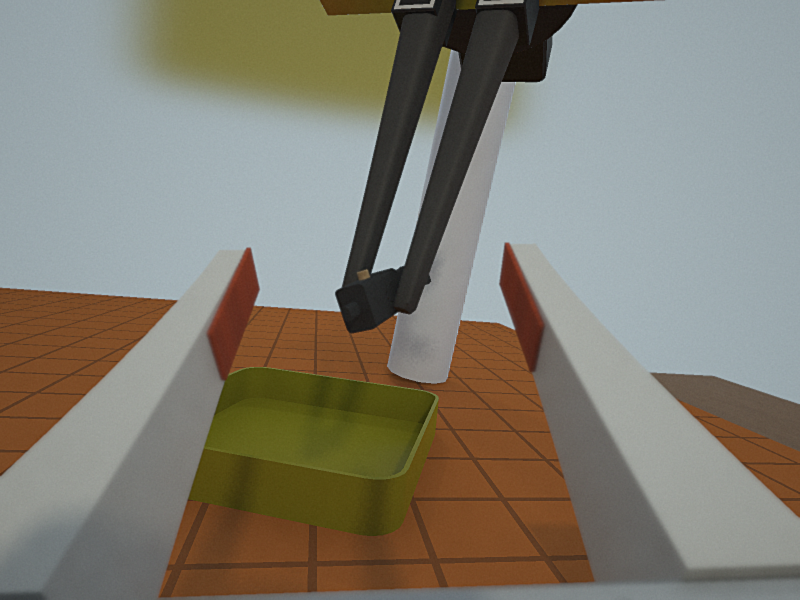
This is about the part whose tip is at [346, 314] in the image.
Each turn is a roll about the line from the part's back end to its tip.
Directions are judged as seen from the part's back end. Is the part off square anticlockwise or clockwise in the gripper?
clockwise
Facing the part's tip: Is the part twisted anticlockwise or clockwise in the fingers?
anticlockwise
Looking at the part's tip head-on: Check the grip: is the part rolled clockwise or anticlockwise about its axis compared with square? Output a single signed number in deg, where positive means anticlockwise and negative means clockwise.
23
